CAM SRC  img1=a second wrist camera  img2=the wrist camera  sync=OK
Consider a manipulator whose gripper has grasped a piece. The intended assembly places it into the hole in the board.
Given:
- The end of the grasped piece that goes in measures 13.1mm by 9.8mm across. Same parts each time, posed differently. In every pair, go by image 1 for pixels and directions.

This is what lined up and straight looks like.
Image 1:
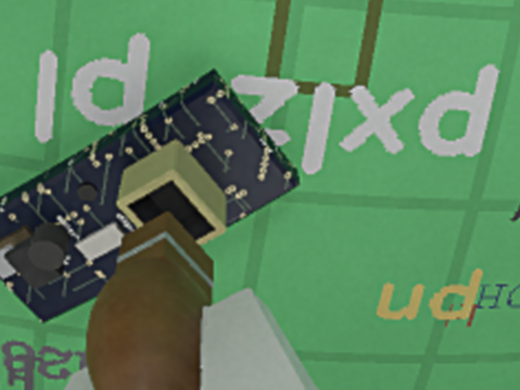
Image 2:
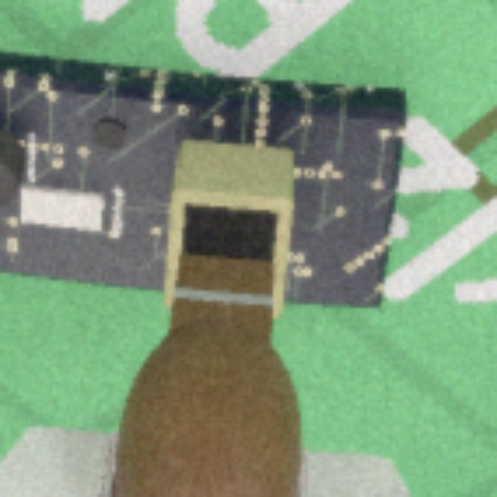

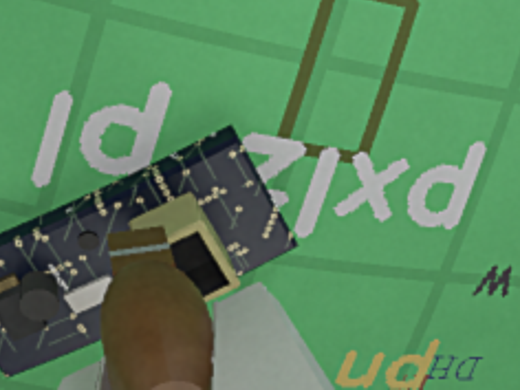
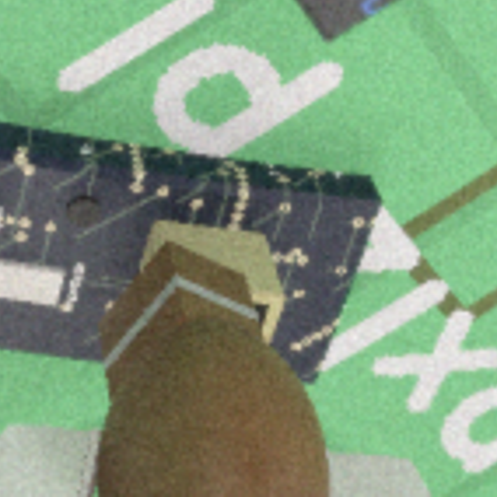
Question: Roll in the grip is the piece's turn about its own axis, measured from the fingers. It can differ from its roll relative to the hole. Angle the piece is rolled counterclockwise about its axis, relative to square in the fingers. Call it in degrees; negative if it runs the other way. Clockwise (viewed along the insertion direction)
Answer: -31

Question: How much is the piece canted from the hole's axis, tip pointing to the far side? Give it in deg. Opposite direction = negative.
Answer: 0

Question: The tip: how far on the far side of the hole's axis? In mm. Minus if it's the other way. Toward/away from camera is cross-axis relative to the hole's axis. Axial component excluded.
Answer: -5.6

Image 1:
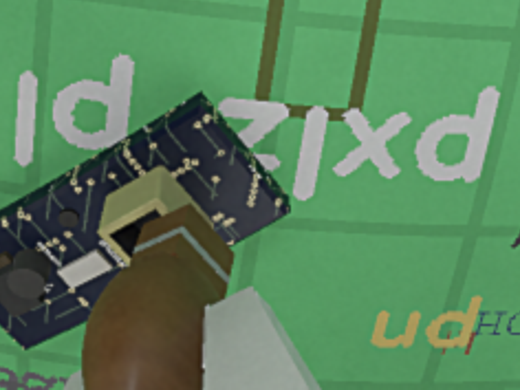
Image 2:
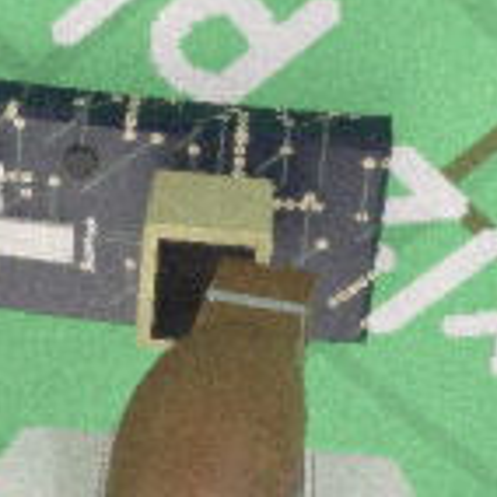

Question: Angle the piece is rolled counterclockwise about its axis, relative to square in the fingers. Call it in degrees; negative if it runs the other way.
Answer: 0

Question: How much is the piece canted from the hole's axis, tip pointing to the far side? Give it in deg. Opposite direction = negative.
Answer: -6

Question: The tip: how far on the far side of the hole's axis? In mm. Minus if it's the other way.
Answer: -3.6

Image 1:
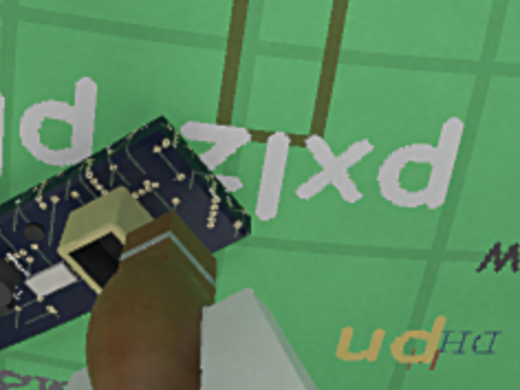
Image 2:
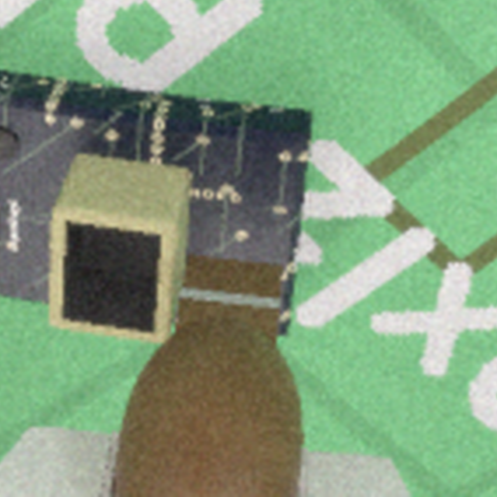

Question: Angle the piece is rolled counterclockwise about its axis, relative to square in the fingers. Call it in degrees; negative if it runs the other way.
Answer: -1

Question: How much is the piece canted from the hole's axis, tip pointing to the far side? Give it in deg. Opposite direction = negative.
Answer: +2

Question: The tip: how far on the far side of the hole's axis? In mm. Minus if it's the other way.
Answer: -9.1

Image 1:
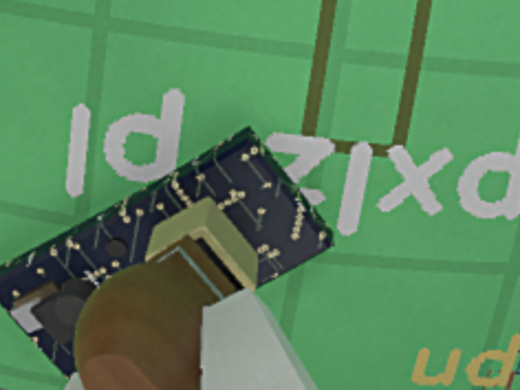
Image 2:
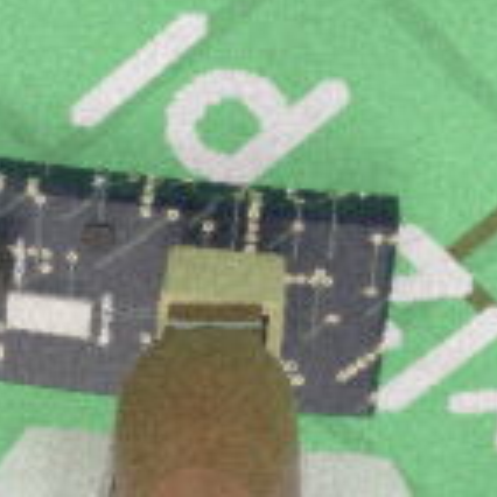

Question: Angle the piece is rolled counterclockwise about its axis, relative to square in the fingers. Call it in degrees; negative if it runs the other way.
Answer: +5

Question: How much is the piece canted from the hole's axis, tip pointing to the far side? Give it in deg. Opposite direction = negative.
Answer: +8

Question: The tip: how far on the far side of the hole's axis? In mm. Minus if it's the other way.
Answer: -1.6

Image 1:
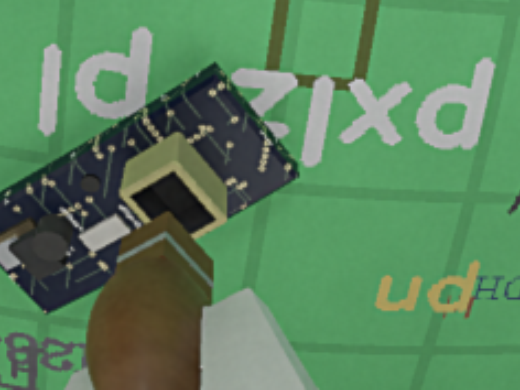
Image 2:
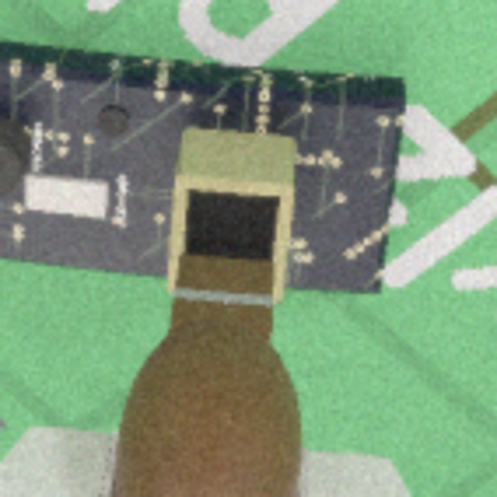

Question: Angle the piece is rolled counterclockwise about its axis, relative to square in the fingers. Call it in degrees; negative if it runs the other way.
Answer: 0

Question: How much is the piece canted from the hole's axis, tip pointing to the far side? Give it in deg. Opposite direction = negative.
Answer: 0

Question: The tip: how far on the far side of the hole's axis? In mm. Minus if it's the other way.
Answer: 0.0
